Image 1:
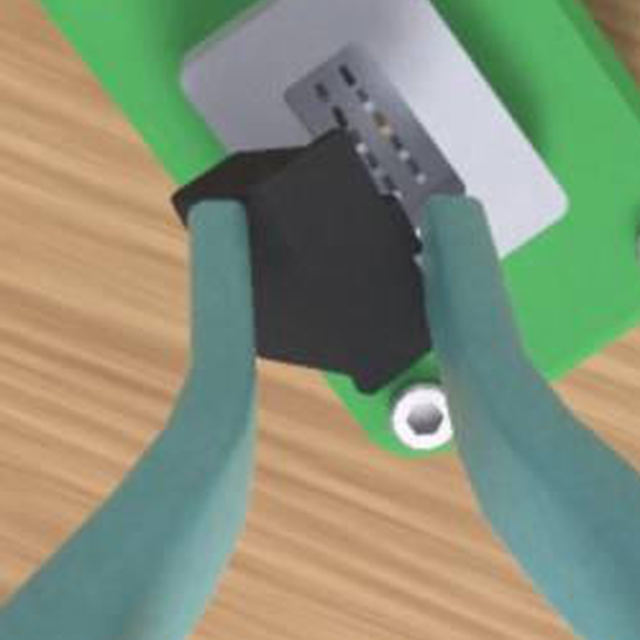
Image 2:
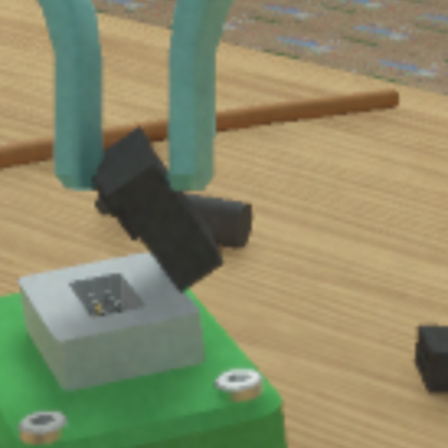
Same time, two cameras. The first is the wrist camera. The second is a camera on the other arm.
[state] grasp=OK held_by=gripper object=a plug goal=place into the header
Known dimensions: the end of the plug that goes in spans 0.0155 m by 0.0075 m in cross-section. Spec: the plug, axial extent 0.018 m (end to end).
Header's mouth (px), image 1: (375, 143)
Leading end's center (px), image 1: (249, 255)
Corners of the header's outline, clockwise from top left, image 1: (279, 93), (358, 36), (470, 192), (392, 246)
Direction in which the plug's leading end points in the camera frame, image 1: [-0.40, 0.07, 0.91]
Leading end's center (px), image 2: (195, 260)
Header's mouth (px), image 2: (106, 294)
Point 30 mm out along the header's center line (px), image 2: (76, 81)
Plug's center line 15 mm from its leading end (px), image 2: (134, 176)
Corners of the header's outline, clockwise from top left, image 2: (66, 282), (120, 272), (147, 306), (91, 318)
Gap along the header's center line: 0.20 cm
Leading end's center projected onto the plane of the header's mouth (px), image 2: (197, 273)
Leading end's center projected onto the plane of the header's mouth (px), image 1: (248, 248)

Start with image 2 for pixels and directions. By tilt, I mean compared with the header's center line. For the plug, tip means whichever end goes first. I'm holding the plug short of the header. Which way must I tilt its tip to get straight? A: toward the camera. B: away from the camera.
A

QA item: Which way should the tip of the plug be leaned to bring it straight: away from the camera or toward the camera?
The tip should be leaned 4° toward the camera.

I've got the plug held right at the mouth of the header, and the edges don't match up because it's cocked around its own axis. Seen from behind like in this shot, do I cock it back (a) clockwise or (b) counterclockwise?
b

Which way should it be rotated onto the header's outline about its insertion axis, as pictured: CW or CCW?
CCW

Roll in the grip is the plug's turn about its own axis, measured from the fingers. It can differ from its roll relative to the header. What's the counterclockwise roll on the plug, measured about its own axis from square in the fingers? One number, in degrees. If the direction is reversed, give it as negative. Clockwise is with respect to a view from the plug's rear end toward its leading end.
30

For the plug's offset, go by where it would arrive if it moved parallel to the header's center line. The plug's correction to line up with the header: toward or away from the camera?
Toward

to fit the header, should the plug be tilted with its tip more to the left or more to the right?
left

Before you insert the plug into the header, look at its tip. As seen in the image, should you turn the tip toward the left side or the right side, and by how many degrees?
The left side, 27 degrees

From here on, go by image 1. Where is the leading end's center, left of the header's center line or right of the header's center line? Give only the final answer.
Left
